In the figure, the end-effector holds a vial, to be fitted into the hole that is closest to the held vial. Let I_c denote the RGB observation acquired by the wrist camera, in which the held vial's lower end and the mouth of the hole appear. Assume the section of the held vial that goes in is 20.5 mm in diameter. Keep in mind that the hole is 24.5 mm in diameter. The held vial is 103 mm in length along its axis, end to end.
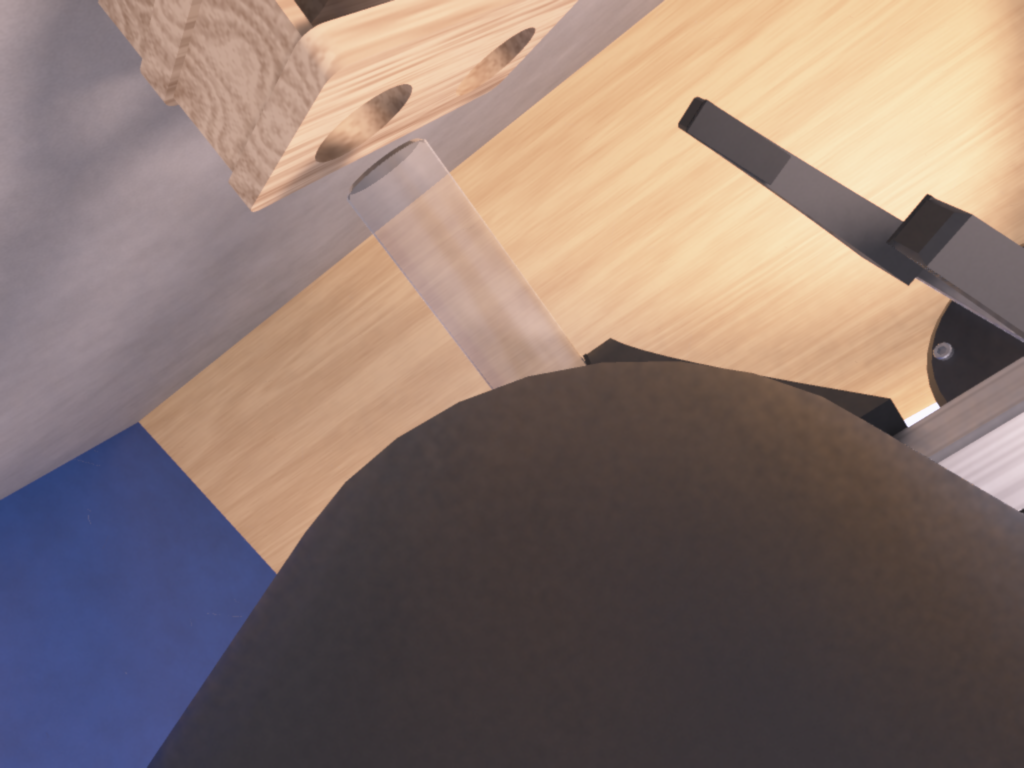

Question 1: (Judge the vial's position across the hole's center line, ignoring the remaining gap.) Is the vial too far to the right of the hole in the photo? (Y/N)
N
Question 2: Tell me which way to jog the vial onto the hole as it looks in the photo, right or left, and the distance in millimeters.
Right, 1.9 millimeters
